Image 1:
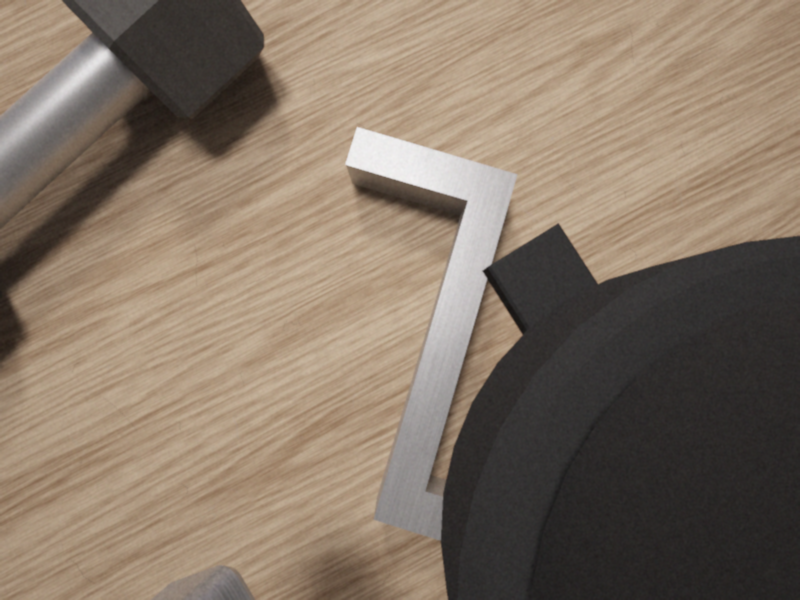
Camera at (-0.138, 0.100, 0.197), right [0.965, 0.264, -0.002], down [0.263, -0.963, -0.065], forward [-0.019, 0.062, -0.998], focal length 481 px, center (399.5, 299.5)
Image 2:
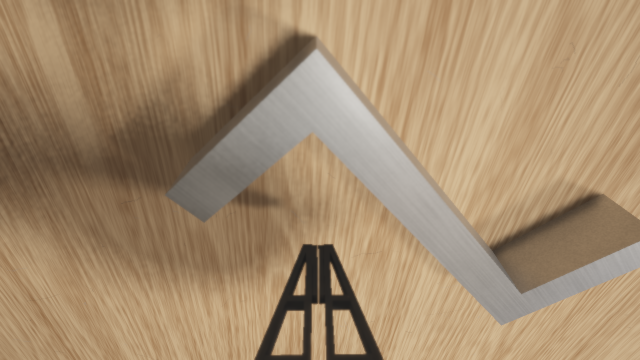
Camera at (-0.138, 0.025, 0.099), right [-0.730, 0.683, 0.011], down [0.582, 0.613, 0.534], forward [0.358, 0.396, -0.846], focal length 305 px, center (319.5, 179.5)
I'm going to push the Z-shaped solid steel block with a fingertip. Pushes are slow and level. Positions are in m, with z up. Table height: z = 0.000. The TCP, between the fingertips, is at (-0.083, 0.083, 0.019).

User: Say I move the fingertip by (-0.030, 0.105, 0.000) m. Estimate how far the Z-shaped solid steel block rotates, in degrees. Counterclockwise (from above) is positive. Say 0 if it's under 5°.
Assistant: 0

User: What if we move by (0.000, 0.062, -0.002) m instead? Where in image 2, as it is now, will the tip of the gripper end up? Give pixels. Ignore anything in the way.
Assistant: (413, 317)

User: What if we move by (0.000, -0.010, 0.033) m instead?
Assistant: (292, 321)

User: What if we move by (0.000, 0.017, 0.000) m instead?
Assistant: (347, 271)

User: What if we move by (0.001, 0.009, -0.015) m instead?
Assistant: (331, 234)

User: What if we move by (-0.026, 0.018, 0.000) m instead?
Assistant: (406, 237)

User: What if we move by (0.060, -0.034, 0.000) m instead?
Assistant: (143, 279)
